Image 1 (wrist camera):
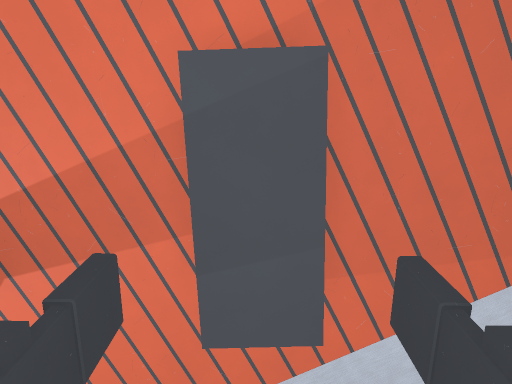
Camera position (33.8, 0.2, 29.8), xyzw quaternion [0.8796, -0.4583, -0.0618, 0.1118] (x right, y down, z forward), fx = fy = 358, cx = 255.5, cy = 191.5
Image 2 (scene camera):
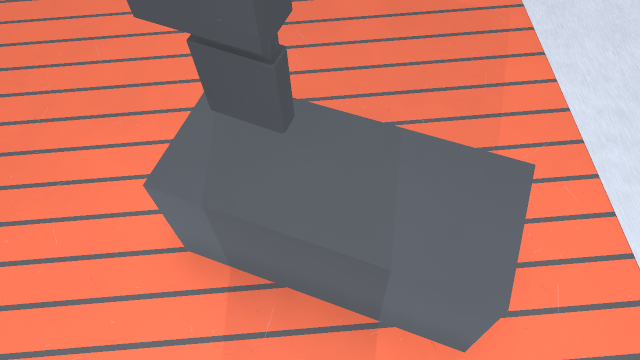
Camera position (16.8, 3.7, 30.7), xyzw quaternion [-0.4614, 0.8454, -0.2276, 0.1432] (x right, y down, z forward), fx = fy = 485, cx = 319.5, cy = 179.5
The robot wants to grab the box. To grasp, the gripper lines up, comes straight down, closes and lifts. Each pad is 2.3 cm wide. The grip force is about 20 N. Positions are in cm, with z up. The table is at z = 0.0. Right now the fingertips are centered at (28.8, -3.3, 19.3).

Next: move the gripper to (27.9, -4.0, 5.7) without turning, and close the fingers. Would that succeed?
Yes
